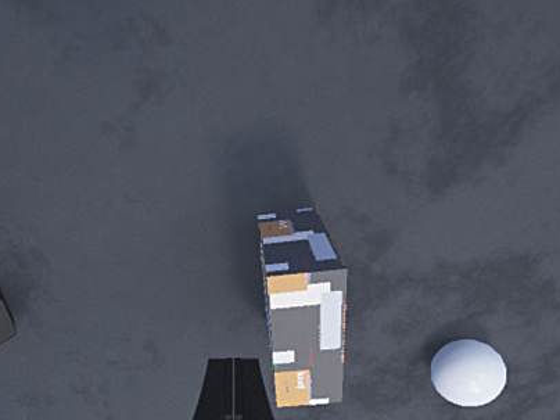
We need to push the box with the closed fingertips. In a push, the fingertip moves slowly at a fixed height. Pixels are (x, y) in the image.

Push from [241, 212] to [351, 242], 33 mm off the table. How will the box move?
It slides, and turns clockwise by about 45° (seen from above).
